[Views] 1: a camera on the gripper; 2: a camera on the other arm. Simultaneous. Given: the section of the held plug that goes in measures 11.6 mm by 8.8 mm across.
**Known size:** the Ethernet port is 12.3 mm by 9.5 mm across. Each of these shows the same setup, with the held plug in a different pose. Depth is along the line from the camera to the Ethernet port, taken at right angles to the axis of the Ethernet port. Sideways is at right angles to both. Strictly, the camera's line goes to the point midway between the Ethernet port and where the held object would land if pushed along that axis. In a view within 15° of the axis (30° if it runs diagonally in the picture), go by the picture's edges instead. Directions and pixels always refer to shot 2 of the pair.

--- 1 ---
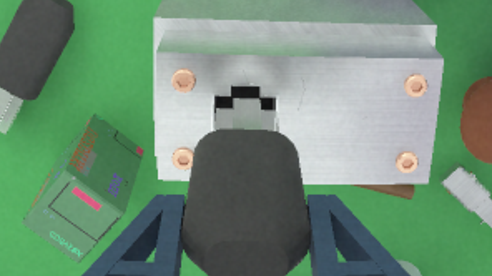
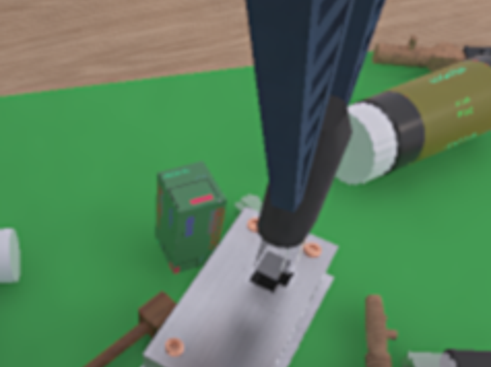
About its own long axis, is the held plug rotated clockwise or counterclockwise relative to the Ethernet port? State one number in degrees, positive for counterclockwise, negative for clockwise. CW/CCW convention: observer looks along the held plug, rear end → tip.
-1

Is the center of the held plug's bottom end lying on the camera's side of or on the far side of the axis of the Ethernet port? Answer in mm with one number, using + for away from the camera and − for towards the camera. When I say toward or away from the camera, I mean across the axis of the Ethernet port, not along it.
-0.2

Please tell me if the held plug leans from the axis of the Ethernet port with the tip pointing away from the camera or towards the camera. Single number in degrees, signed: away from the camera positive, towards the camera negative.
0

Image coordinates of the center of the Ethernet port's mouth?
[270, 271]

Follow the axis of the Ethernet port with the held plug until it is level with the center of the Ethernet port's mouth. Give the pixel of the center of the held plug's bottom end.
[269, 271]

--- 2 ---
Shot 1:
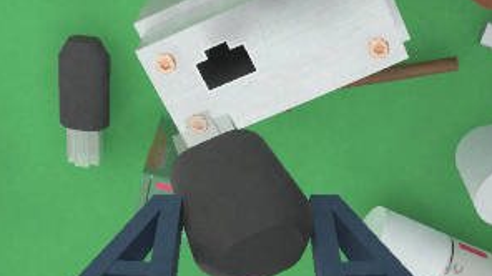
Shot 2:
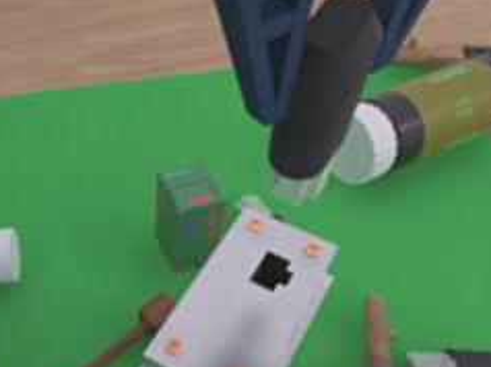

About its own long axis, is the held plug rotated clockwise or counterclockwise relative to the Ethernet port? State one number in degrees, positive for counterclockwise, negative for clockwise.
-5

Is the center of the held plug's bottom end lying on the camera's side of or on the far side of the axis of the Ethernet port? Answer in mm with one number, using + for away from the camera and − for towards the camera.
+2.8

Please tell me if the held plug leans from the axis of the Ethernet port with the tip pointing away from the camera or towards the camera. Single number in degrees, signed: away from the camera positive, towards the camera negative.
+17

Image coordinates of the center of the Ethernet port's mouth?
[270, 271]

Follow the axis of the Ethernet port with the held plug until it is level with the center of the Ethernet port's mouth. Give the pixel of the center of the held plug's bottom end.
[270, 262]

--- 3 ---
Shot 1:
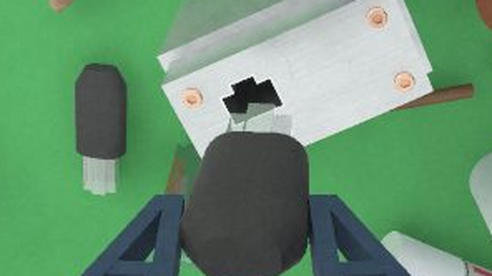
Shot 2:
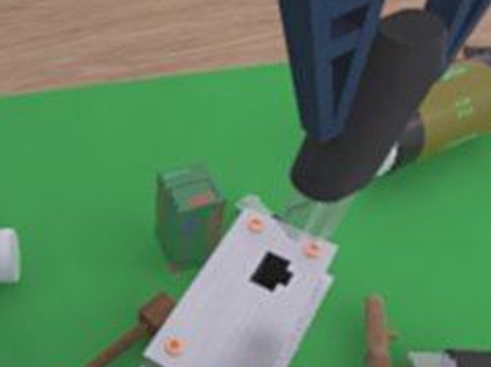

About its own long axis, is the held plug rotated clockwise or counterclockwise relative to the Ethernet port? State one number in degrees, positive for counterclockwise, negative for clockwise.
-26

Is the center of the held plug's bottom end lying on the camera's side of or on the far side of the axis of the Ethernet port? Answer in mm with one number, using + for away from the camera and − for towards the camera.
-5.6

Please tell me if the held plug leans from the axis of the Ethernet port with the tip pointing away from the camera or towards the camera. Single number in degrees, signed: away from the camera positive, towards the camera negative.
0

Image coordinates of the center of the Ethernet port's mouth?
[270, 271]

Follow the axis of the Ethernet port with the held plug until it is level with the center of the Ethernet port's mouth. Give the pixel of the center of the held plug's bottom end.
[278, 291]

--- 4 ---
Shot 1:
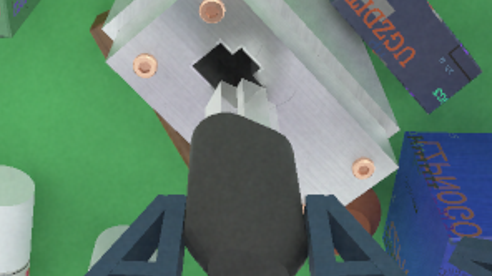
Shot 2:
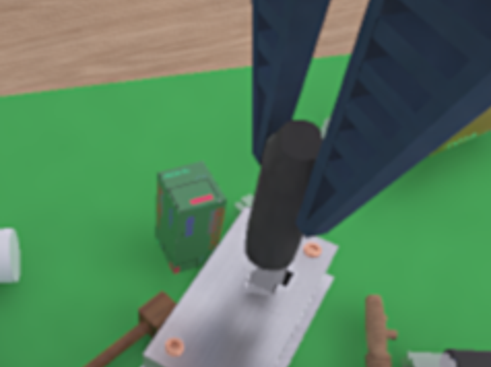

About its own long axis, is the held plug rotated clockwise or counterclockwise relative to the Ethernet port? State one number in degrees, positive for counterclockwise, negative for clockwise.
+21

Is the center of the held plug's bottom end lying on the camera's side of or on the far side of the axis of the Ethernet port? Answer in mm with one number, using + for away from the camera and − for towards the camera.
-4.9

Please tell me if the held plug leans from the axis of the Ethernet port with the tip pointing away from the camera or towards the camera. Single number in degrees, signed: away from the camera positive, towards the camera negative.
+1

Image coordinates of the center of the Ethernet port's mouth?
[270, 271]

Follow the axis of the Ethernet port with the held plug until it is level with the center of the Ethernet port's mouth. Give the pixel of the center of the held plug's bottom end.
[257, 282]

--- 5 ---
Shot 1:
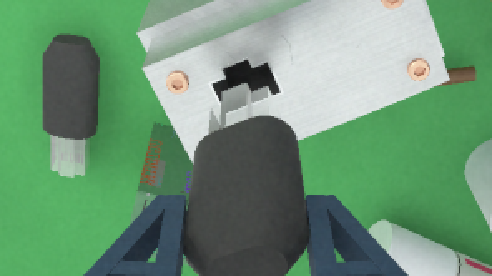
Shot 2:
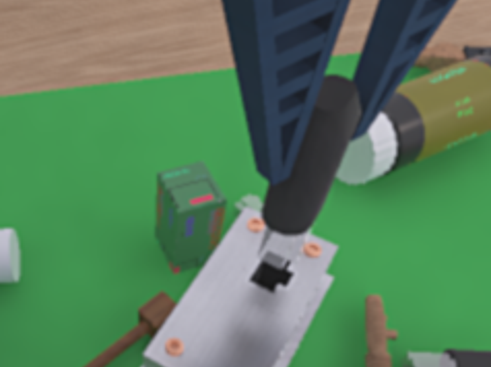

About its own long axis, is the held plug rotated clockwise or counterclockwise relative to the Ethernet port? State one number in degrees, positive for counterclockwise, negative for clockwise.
0

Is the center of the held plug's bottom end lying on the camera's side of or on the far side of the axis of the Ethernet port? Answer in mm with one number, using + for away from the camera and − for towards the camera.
0.0

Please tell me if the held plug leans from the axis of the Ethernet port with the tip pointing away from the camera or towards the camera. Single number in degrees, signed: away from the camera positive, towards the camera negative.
0

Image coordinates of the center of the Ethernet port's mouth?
[270, 271]

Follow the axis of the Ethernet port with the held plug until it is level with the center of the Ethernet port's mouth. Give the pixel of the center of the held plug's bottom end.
[270, 271]
